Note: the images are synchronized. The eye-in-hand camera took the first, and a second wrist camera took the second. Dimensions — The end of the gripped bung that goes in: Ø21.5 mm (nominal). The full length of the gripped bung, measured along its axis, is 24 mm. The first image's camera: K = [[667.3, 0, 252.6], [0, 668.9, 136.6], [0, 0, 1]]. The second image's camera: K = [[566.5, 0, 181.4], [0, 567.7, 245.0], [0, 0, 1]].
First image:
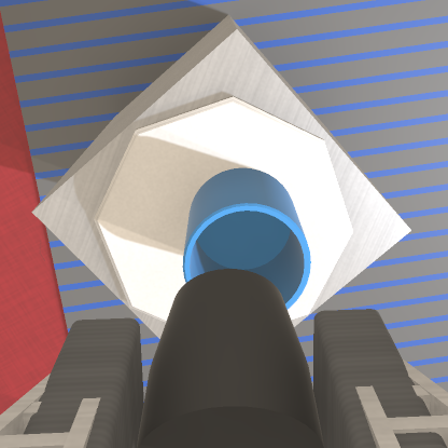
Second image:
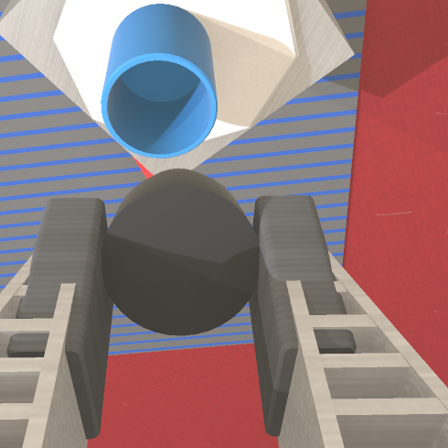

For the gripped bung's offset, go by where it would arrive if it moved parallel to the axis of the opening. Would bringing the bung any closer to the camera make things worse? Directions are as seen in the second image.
No
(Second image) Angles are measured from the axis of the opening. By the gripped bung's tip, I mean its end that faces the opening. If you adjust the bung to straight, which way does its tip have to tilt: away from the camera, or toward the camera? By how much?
Toward the camera, 22 degrees
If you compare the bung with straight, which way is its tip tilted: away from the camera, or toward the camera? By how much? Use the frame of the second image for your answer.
Away from the camera, 22 degrees
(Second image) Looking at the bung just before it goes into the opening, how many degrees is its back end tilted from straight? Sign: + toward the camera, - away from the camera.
+22°
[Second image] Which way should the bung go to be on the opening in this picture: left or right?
left
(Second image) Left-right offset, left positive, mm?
-4.0 mm
